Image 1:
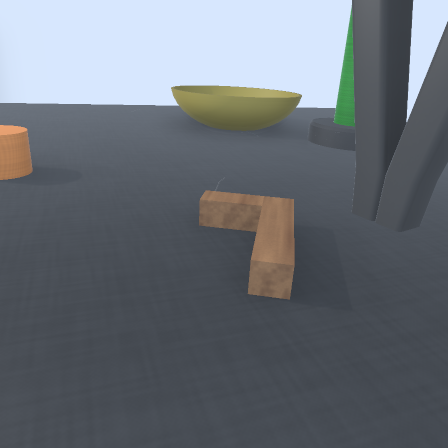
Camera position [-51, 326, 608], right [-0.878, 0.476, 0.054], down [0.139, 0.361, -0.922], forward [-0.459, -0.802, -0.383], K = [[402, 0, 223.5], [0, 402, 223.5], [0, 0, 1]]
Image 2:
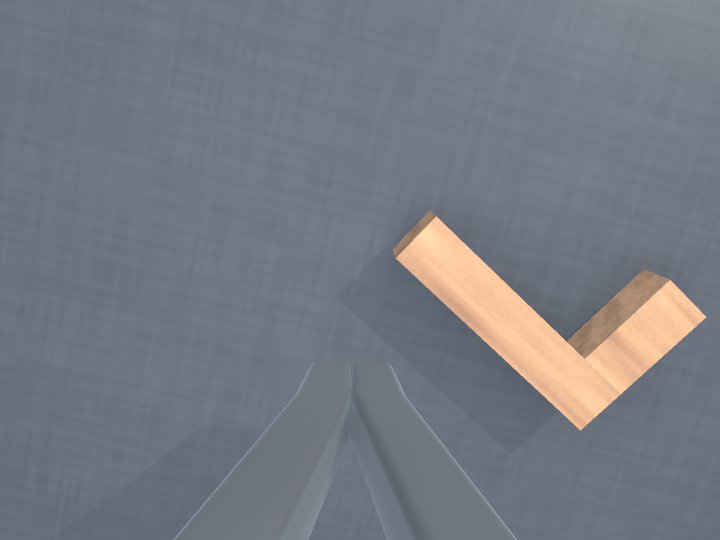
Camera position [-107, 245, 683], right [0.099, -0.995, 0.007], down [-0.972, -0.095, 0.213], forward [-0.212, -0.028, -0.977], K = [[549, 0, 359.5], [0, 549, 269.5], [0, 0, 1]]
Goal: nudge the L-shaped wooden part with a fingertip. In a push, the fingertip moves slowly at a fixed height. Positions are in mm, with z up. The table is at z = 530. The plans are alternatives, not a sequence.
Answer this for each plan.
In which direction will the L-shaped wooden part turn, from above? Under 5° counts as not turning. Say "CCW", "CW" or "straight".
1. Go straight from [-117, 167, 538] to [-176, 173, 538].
CW
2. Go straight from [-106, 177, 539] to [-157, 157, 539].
CW
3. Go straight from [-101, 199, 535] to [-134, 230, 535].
CCW
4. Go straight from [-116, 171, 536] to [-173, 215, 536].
CCW
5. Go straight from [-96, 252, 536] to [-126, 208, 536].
straight
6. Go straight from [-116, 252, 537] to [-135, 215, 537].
straight
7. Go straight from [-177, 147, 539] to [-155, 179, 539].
straight
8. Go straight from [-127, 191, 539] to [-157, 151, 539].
CW
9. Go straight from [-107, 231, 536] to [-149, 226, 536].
CCW
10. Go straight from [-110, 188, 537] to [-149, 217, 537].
CCW
